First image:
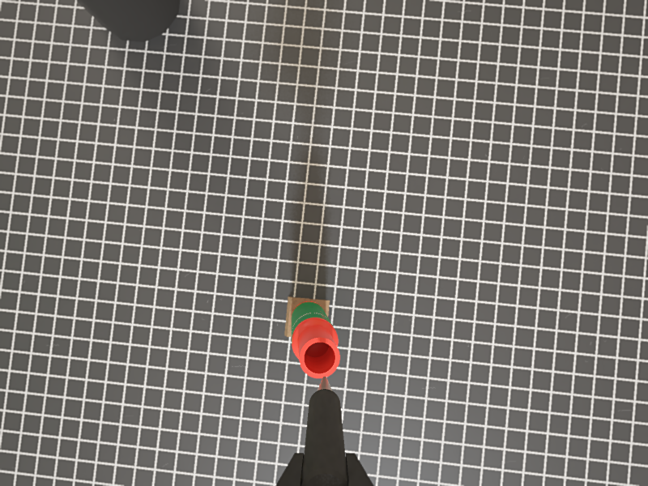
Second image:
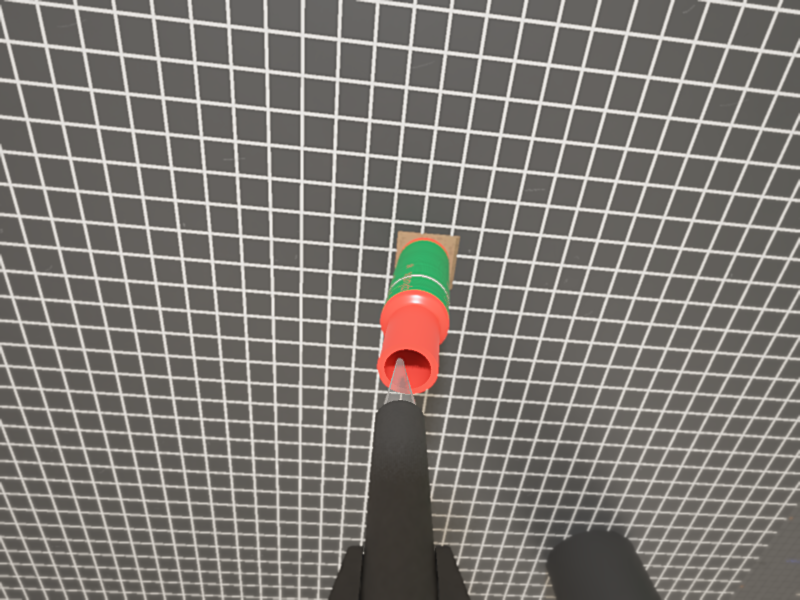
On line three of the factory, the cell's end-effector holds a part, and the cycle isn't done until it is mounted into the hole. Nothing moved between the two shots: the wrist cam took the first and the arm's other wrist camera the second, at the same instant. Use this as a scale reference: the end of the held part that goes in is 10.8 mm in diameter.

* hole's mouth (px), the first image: (319, 357)
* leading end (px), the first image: (324, 378)
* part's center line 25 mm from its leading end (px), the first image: (324, 399)
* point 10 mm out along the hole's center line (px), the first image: (321, 363)
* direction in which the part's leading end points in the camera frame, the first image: [0.00, 0.00, 1.00]
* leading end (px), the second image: (400, 361)
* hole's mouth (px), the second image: (407, 369)
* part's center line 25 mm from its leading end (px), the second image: (399, 408)
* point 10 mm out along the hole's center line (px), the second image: (405, 386)
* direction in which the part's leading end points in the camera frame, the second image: [0.00, -0.41, 0.91]
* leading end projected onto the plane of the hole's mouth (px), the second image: (402, 349)
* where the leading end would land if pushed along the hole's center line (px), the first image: (323, 373)
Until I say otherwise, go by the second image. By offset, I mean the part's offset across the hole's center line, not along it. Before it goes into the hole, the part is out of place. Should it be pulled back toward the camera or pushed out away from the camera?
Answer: Pushed out
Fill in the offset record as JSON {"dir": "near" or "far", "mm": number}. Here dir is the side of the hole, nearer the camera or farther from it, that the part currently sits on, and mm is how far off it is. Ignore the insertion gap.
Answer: {"dir": "near", "mm": 8.0}
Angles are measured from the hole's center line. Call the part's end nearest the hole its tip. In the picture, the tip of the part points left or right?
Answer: left
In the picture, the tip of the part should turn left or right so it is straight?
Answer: right
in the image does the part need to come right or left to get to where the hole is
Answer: right
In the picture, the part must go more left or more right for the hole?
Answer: More right
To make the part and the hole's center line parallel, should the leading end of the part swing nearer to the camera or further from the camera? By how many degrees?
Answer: nearer, 2°
